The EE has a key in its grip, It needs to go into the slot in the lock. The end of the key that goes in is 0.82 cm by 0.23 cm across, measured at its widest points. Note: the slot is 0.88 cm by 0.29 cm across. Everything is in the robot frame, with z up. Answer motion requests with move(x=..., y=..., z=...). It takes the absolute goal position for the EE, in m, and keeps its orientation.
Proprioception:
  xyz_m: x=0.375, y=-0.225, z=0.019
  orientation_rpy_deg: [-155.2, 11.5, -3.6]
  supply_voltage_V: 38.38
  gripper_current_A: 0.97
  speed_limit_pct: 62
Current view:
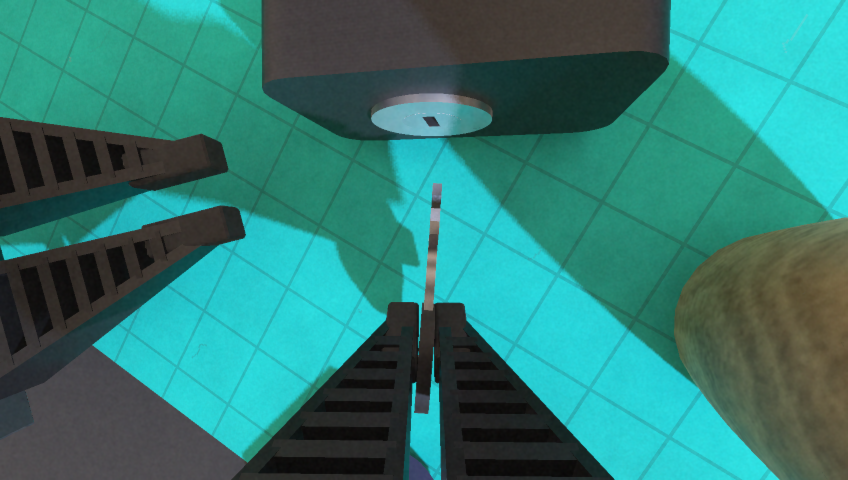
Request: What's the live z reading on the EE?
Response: 0.019 m
